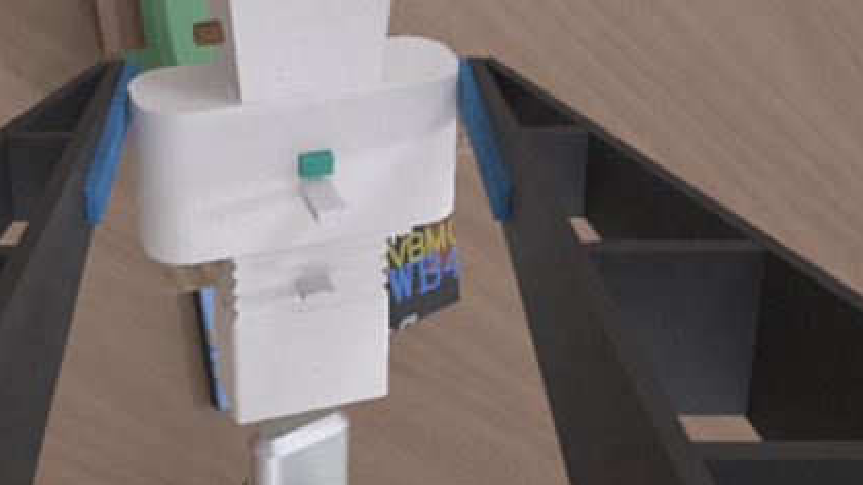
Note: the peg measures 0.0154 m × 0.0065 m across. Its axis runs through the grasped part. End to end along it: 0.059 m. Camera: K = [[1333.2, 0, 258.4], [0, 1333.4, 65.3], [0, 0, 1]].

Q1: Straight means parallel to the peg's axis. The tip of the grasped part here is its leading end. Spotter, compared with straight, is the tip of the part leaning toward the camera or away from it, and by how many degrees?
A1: Away from the camera, 2°
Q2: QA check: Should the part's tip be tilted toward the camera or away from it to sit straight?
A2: The tip should be tilted 2° toward the camera.
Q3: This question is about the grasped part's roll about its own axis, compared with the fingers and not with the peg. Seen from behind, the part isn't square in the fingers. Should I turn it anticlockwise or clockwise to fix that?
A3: clockwise
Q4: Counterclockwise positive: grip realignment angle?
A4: -17°
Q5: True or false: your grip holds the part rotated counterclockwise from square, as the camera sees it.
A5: True
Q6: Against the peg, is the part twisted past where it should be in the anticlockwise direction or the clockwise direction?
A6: clockwise
